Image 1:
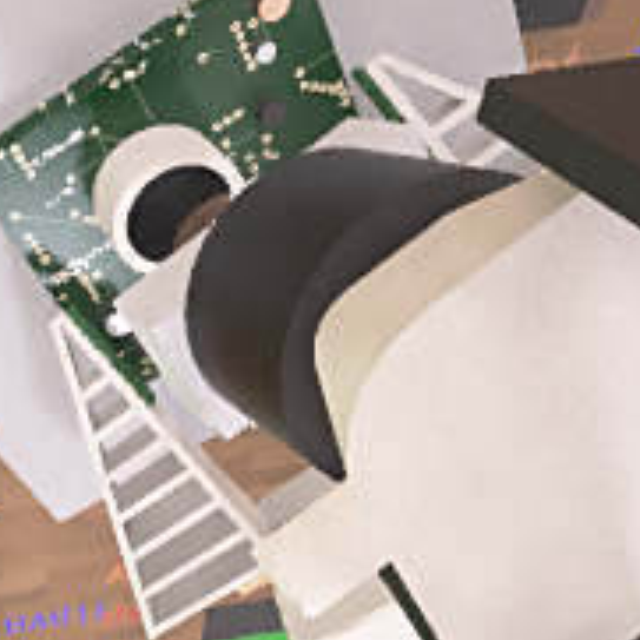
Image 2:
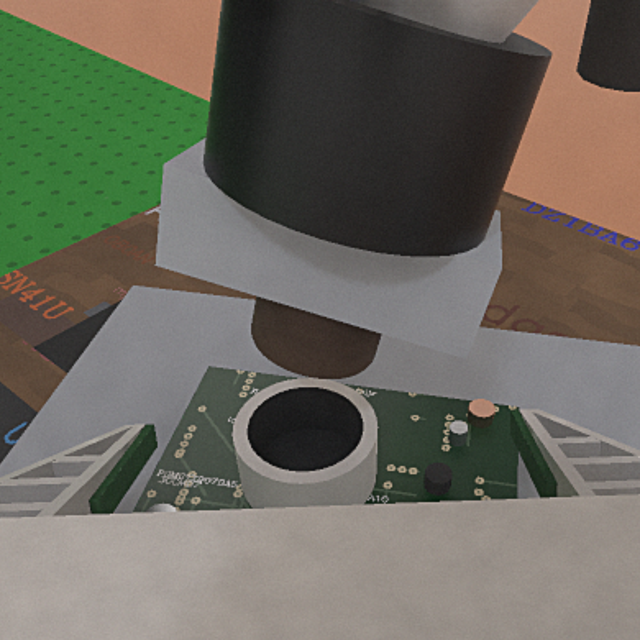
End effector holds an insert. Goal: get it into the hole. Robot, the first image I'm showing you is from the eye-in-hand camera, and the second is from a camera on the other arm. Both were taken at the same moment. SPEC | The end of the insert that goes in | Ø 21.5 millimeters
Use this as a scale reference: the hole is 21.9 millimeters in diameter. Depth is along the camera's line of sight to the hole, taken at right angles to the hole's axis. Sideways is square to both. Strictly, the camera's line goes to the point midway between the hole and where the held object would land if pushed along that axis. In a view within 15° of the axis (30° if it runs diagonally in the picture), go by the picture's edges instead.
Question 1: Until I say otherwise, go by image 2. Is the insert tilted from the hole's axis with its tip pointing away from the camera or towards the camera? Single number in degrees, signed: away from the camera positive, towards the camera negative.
-8

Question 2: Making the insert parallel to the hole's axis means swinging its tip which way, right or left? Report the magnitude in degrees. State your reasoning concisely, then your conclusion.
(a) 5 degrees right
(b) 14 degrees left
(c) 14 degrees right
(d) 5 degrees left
Tip at (312, 344)
50 mm back along its center line: (389, 24)
If it were straight, that would be at (295, 23)
The difference has a component of 98.5 px right
At about 7.96 px/mm, that's 98.5 / 7.96 = 12.4 mm
Its back end leans asin(12.4 / 50) = 14° that way, so its tip points left
Answer: c

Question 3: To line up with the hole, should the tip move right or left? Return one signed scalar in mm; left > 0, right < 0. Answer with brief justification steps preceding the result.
Tip at (312, 344), hole at (305, 426)
Gap along the axis ≈ 19.3 mm
Pushed straight in, it lands at (317, 422)
Its miss has a component of 11.9 px right
Scale that way ≈ 5.3 px/mm
Offset = 11.9 / 5.3 = 2.2 mm
Answer: 2.2

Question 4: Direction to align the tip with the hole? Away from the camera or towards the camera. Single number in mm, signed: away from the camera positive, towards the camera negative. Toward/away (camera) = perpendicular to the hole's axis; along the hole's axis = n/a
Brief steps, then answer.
Image 2: tip at (312, 344), hole at (305, 426)
Image 1: tip at (224, 252), hole at (179, 216)
Let g be the gap along the axis, d the offset away from image 2's camera, and s the offset to the right in image 2
s ≈ 2.2 mm
In image 2 it looks 13.9 mm out along the axis: 0.69 g + 0.73 d - 0.01 s = 13.9
In image 1 it looks 10.2 mm out along the axis: 0.58 g - 0.81 d - 0.11 s = 10.2
Solving: g = 19.2 mm, d = 0.9 mm
Answer: -0.9

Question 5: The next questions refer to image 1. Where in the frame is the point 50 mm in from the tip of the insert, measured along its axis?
(422, 336)

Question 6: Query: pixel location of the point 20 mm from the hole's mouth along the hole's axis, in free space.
(219, 265)

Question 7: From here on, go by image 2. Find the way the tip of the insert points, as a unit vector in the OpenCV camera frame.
[-0.25, 0.80, 0.55]

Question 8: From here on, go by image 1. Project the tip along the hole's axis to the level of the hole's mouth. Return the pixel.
(184, 205)

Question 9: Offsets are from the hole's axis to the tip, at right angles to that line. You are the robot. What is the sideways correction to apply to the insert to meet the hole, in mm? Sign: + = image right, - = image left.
-2.1 mm

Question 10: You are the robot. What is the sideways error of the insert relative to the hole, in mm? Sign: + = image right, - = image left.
+2.1 mm
